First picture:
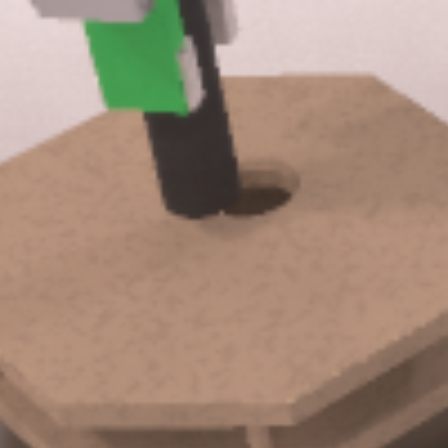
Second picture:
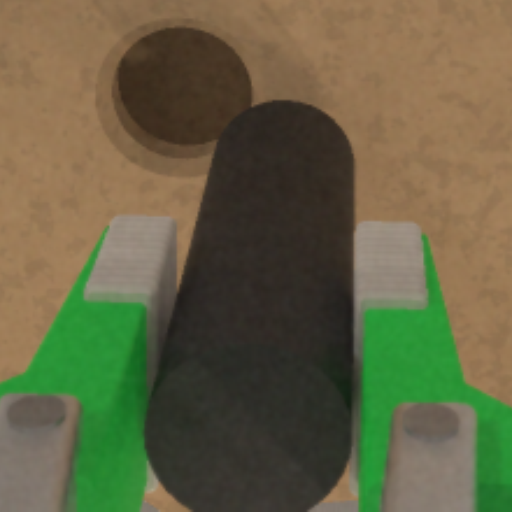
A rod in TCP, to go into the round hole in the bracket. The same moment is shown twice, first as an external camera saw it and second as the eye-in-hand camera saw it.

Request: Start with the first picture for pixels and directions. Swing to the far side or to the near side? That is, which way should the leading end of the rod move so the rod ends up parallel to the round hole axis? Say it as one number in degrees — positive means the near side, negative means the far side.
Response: 0
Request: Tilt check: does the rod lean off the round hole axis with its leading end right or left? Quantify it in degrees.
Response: 0 degrees
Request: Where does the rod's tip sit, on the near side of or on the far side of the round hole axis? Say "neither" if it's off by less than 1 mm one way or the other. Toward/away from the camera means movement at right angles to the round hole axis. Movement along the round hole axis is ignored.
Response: Near side
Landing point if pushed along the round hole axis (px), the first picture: (209,223)
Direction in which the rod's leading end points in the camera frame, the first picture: [0.09, 0.77, 0.63]
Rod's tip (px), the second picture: (283,166)
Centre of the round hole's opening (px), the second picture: (180,99)
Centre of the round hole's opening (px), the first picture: (251,187)
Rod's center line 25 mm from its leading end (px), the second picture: (272,255)
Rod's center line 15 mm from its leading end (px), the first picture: (191,143)
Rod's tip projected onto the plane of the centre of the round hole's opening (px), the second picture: (287,141)
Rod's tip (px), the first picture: (202,194)
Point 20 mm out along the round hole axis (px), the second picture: (159,157)
